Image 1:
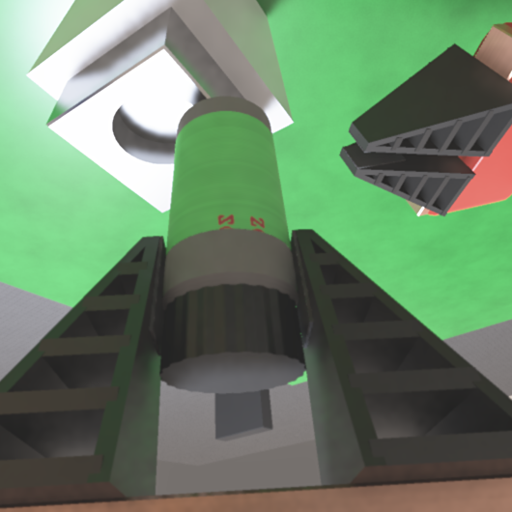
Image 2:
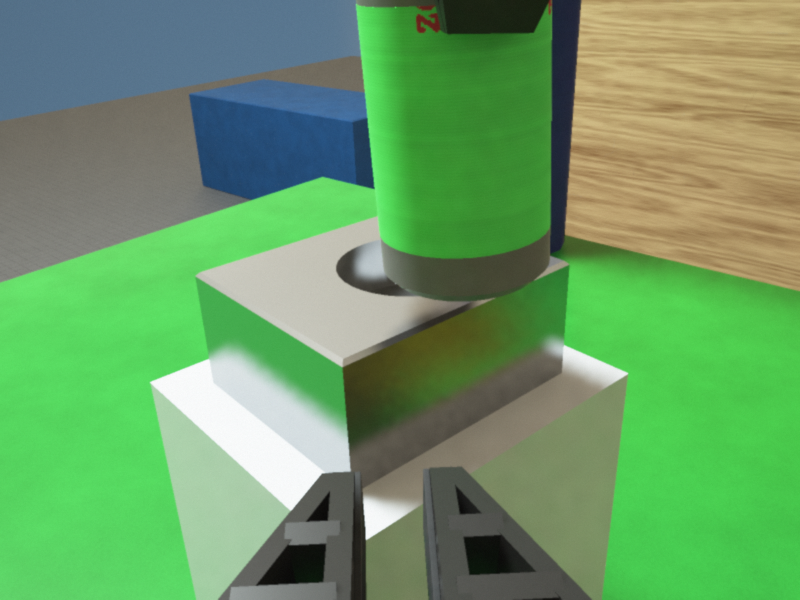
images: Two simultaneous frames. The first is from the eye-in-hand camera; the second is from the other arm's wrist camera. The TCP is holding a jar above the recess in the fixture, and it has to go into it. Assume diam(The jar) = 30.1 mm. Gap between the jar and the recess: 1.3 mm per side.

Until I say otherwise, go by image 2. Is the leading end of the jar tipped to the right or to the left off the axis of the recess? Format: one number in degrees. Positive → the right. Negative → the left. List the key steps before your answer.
Leading end at [466, 269]
30 mm back along its center line: [458, 103]
If it were straight, that would be at [467, 103]
The difference has a component of 9.0 px to the left
At about 6.08 px/mm, that's 9.0 / 6.08 = 1.5 mm
Its rear end leans asin(1.5 / 30) = 3° that way, so its leading end points to the right
Answer: 3

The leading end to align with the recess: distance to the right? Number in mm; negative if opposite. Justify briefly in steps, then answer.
Leading end at [466, 269], recess at [412, 263]
Gap along the axis ≈ 7.5 mm
Pushed straight in, it lands at [465, 306]
Its miss has a component of 52.5 px to the right
Scale that way ≈ 5.01 px/mm
Offset = 52.5 / 5.01 = 10.5 mm
Answer: -10.5

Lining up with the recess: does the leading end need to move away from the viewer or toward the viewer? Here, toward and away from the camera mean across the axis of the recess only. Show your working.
Image 2: leading end at [466, 269], recess at [412, 263]
Image 1: leading end at [224, 129], recess at [159, 131]
Let g be the gap along the axis, d the offset away from image 2's camera, and s the offset to the right in image 2
s ≈ 10.5 mm
In image 2 it looks -1.4 mm out along the axis: 0.92 g + 0.39 d - 0.01 s = -1.4
In image 1 it looks 20.0 mm across the axis (right is positive): -1.0 d - 0.06 s = 20.0
Solving: g = 7.3 mm, d = -20.6 mm
Answer: Away
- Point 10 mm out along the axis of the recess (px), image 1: [157, 151]
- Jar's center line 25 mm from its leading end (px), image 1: [226, 190]
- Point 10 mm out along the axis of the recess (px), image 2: [411, 219]
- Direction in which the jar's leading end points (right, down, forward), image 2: [0.08, 0.89, 0.44]
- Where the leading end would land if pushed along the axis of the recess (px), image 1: [223, 114]
